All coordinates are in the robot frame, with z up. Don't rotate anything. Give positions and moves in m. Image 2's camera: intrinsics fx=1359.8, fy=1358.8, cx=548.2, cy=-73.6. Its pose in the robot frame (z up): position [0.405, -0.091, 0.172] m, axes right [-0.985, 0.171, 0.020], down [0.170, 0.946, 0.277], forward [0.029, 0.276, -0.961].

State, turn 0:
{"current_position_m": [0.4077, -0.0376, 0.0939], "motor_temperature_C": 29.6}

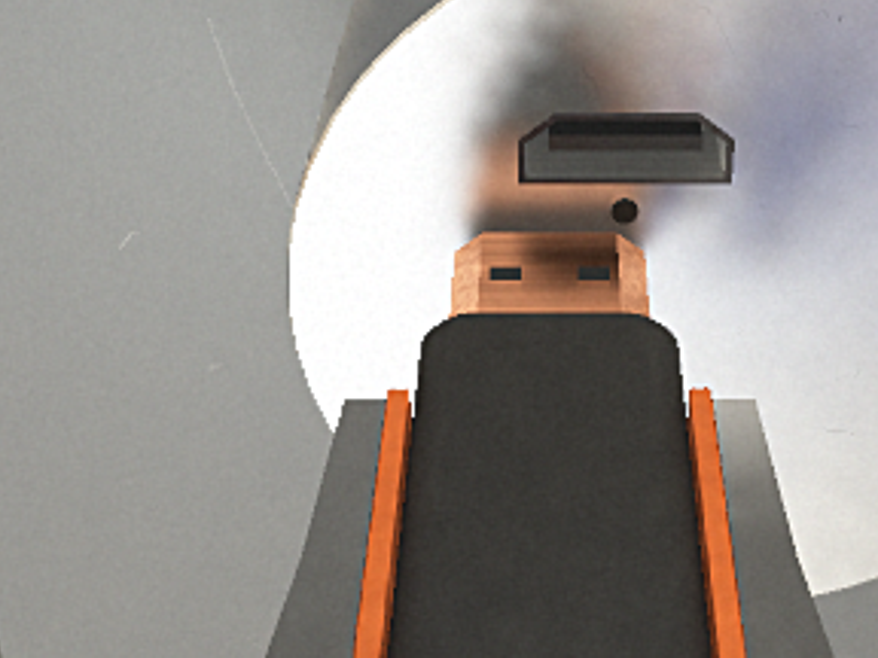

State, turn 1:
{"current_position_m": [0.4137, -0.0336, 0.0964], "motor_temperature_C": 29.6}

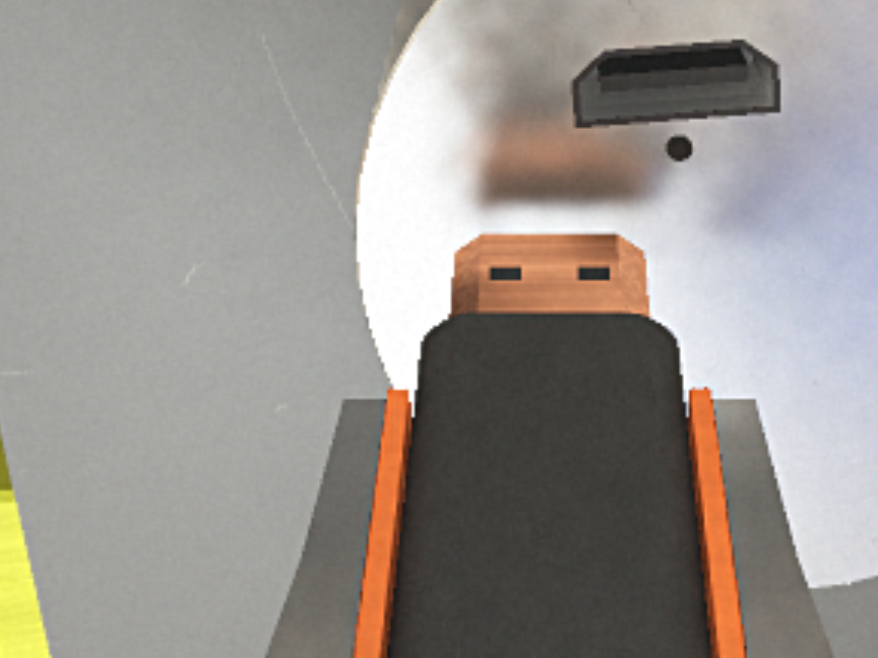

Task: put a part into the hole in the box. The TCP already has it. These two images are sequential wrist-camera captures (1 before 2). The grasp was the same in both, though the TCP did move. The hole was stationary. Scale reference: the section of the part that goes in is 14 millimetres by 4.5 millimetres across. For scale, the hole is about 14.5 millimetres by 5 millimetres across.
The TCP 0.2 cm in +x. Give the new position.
[0.4157, -0.0336, 0.0964]
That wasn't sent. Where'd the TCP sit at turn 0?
[0.4077, -0.0376, 0.0939]
